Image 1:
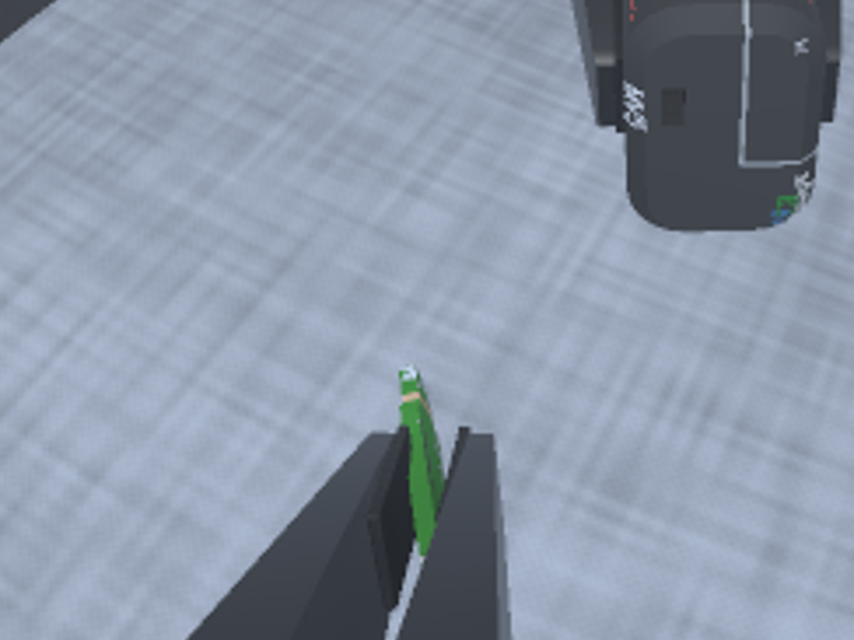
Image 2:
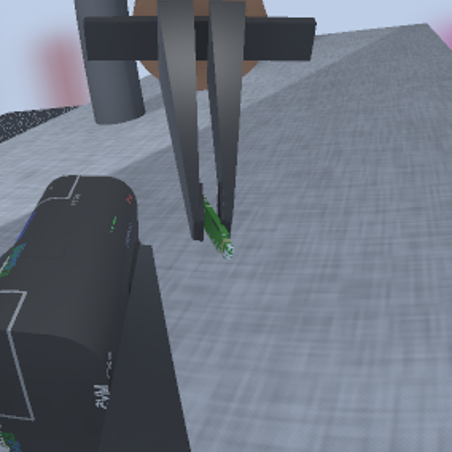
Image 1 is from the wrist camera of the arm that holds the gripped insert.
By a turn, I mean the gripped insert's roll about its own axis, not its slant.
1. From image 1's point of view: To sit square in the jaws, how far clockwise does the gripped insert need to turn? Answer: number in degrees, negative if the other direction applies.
10
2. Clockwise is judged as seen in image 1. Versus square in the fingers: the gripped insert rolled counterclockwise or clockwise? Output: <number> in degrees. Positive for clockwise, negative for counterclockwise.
-10
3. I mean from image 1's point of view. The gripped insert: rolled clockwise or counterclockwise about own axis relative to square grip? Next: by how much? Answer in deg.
counterclockwise, 10°
